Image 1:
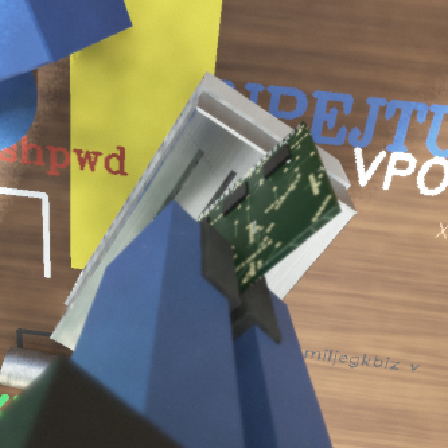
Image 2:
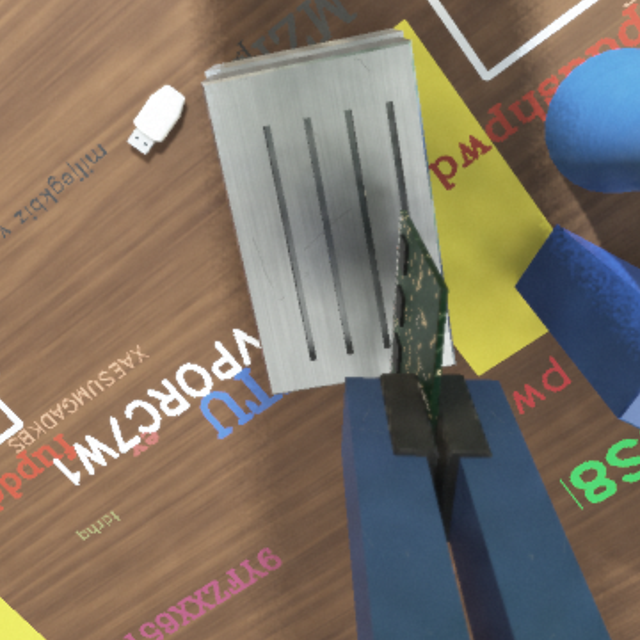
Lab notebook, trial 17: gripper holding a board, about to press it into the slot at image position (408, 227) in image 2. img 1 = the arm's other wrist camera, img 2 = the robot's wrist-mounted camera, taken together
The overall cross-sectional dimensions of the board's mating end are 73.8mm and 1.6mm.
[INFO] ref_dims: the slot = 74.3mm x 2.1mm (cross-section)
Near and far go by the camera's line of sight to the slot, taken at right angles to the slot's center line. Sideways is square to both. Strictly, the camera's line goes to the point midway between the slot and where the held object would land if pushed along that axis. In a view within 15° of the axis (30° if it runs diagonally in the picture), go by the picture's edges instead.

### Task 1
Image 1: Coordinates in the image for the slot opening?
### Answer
(140, 243)

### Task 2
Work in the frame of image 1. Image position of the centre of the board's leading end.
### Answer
(206, 212)

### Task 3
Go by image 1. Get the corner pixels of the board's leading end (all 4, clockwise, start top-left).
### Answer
(124, 284), (298, 124), (302, 128), (128, 287)

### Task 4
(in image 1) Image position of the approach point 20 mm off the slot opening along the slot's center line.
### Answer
(129, 272)

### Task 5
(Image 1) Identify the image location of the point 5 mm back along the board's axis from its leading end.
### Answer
(205, 219)

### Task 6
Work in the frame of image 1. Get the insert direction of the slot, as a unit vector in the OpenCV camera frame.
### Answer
[0.08, -0.44, 0.89]

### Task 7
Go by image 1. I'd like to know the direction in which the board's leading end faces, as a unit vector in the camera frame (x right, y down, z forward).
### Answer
[0.08, -0.44, 0.89]

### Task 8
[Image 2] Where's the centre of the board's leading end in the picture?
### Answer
(394, 333)

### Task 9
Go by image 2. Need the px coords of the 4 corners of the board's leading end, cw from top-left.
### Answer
(399, 214), (405, 214), (390, 441), (385, 441)

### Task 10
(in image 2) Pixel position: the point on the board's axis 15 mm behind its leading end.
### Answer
(401, 357)

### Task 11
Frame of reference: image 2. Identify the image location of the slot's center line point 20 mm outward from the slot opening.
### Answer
(419, 249)

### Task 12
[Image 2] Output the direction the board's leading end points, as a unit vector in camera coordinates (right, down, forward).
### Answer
[0.04, -0.31, 0.95]

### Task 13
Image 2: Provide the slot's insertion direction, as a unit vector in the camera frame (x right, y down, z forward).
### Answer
[0.04, -0.31, 0.95]

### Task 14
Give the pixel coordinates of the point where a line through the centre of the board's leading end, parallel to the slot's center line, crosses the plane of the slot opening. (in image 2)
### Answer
(389, 315)

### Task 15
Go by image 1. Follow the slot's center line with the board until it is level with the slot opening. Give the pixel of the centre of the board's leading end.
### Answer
(209, 195)

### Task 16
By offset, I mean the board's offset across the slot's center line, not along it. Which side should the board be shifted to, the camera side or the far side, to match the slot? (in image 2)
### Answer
The camera side, 23.9 mm.

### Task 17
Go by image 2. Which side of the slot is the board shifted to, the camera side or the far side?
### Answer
The far side, 23.9 mm.

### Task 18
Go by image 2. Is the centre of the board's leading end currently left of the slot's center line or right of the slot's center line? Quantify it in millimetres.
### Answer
14.5 mm left

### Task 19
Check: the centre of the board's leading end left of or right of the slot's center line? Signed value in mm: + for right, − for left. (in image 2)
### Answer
-14.5

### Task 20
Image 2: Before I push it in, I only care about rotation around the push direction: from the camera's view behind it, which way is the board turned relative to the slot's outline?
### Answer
Clockwise
